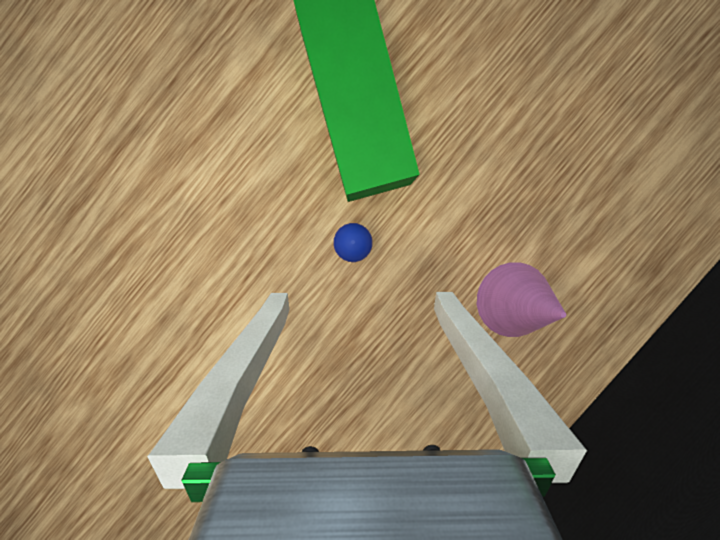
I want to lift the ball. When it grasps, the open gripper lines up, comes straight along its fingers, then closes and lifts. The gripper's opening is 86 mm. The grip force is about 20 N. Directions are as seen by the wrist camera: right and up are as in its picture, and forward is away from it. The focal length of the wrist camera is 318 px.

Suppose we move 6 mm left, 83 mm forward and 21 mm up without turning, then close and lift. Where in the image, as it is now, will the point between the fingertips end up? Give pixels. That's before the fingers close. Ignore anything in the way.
(354, 266)

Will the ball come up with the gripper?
No

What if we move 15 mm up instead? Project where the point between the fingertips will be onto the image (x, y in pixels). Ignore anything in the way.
(362, 276)

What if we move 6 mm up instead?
(362, 290)
